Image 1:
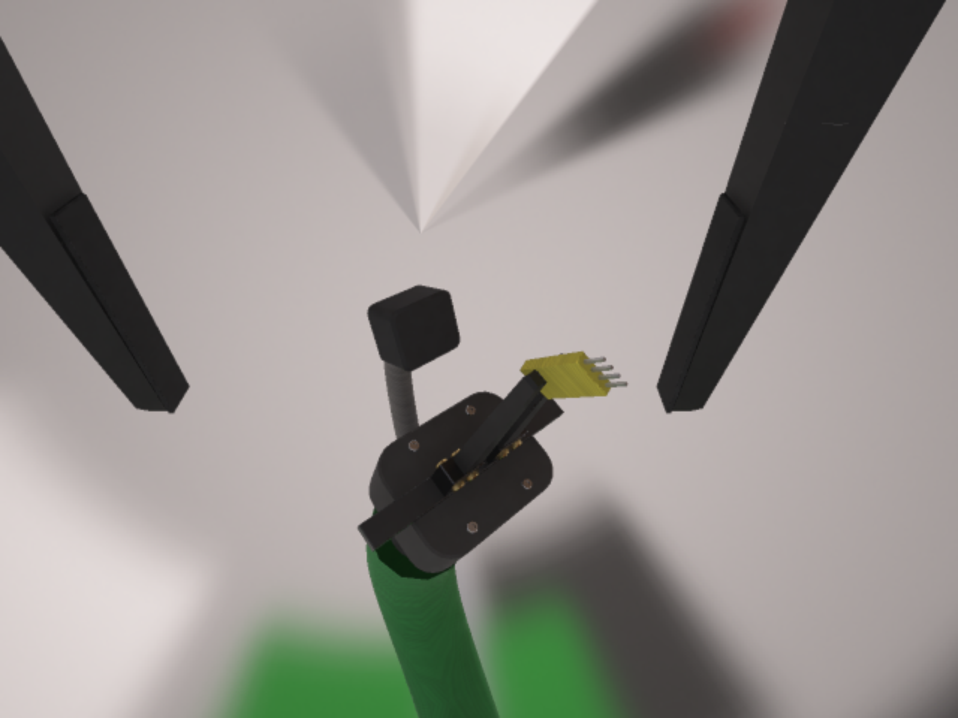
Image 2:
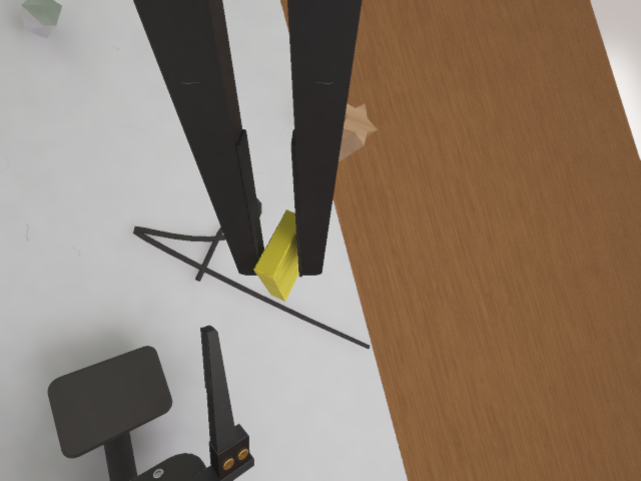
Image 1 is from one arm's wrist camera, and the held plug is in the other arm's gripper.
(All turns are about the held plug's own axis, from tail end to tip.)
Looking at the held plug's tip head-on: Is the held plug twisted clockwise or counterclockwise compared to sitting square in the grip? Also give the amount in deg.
24.5 degrees counterclockwise
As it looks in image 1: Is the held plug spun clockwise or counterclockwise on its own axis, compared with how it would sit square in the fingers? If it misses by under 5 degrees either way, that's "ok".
Counterclockwise
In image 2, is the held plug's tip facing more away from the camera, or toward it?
Away
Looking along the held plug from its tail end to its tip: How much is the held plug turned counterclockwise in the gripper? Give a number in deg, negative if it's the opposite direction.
-24.5
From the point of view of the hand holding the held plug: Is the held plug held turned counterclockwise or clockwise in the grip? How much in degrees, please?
24.5 degrees clockwise
